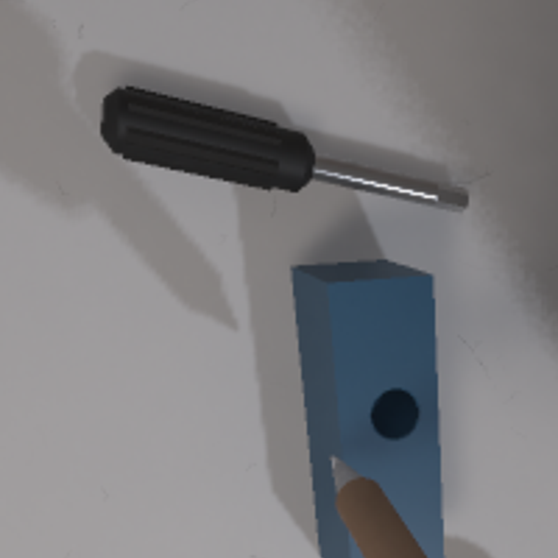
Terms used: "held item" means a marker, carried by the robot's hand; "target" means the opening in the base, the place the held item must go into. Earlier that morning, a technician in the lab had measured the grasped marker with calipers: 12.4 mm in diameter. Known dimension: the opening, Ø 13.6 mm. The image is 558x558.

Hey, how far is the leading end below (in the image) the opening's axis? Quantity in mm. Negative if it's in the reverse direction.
+9.2

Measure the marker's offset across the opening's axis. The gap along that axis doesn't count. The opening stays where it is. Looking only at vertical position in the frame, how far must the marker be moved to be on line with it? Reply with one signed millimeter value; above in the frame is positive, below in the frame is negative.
+9.2 mm

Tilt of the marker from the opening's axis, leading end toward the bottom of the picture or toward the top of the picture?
up

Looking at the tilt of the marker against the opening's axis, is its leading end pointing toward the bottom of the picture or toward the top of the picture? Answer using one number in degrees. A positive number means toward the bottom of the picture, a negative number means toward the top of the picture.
-10.5
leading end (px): (333, 457)
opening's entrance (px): (395, 414)
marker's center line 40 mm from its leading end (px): (379, 531)
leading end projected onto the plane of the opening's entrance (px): (330, 455)
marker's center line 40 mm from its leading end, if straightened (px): (380, 503)
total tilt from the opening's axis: 10.5°
